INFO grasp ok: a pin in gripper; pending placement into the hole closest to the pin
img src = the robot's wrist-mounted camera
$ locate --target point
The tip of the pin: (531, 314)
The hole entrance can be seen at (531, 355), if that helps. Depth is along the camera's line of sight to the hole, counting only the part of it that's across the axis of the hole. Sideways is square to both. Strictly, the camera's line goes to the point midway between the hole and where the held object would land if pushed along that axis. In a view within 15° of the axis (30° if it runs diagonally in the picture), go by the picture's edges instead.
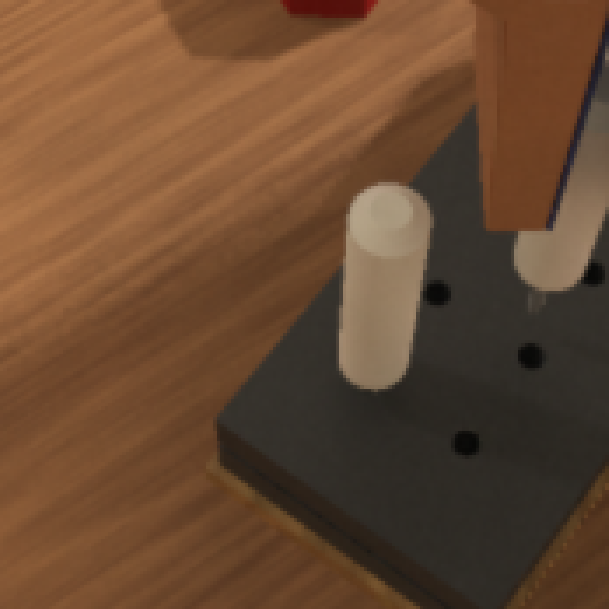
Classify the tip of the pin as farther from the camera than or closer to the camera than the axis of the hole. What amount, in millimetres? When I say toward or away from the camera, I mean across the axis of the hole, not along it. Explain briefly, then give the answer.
Tip at (531, 314), hole at (531, 355)
Gap along the axis ≈ 4.5 mm
Pushed straight in, it lands at (526, 329)
Its miss has a component of 23.0 px farther from the camera
Scale that way ≈ 7.53 px/mm
Offset = 23.0 / 7.53 = 3.1 mm
=> Farther, 3.1 mm
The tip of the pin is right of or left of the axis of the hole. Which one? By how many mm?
Left, 1.5 mm
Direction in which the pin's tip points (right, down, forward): [0.00, 0.39, 0.92]
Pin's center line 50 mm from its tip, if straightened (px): (602, 89)
